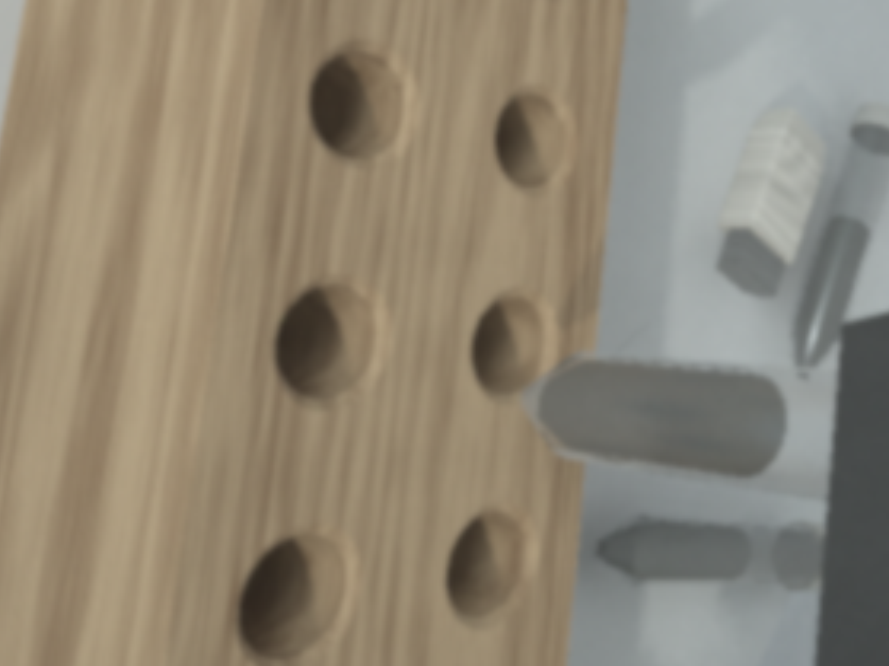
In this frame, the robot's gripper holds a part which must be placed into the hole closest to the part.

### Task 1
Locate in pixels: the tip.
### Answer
[531, 398]

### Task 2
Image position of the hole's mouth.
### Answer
[516, 345]

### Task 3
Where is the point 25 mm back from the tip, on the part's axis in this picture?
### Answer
[642, 412]

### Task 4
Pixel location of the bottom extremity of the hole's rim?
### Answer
[509, 396]

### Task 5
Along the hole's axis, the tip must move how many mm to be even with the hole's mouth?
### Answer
10.7 mm

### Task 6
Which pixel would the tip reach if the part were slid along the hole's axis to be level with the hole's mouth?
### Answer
[475, 394]

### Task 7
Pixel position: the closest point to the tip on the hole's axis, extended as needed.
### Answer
[570, 348]

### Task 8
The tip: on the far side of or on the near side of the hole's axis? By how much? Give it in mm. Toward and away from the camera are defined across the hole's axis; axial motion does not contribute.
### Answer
6.4 mm to the near side

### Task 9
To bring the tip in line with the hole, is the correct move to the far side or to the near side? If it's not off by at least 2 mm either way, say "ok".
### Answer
far side

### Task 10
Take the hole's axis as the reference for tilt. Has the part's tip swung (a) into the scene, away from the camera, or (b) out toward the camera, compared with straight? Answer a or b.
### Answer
a

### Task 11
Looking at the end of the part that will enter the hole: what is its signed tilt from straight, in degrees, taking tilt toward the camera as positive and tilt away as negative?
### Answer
-13°

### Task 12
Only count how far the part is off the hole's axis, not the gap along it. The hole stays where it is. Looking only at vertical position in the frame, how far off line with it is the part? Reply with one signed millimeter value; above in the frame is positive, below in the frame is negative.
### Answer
-7.2 mm

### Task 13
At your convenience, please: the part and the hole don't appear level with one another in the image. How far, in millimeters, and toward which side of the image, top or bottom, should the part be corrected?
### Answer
Toward the top, 7.2 mm

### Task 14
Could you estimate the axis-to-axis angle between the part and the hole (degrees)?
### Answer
13

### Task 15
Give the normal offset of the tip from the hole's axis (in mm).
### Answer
9.6
